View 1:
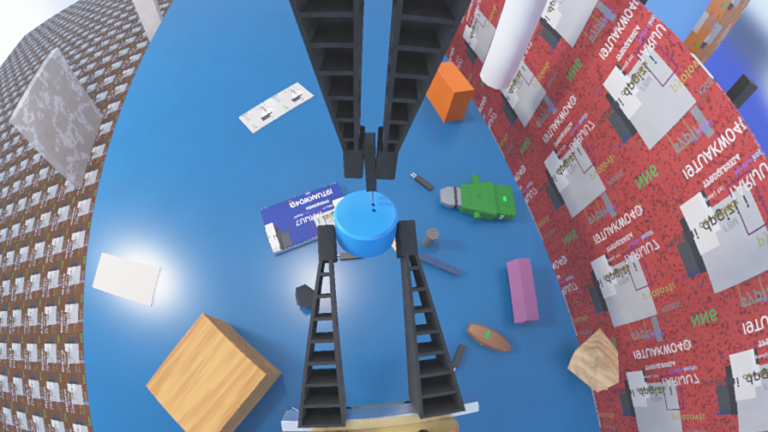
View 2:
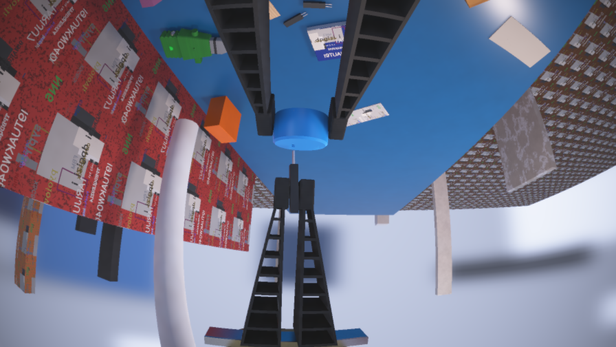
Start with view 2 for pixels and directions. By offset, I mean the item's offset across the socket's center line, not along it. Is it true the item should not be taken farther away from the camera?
Yes

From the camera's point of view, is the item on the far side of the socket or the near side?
The far side

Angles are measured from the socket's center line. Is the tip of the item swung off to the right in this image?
No.

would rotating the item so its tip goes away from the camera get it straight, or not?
yes

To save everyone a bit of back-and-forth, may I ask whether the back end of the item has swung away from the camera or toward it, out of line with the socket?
Away

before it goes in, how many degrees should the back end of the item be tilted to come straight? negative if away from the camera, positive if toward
+1.6°
